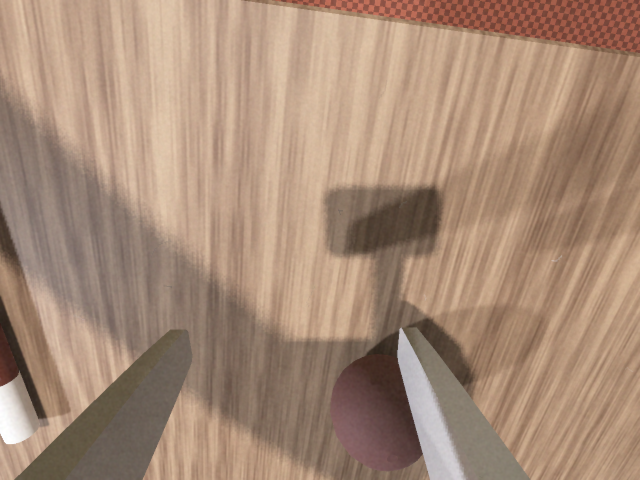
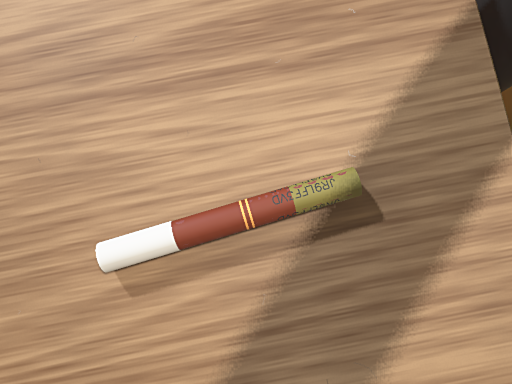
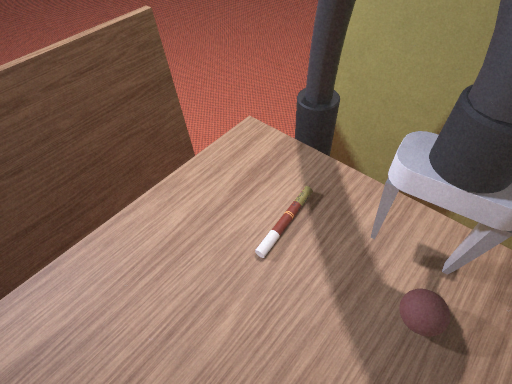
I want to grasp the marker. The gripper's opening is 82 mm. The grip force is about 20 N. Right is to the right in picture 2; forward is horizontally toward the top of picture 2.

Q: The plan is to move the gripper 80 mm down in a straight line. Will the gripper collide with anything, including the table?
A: Yes
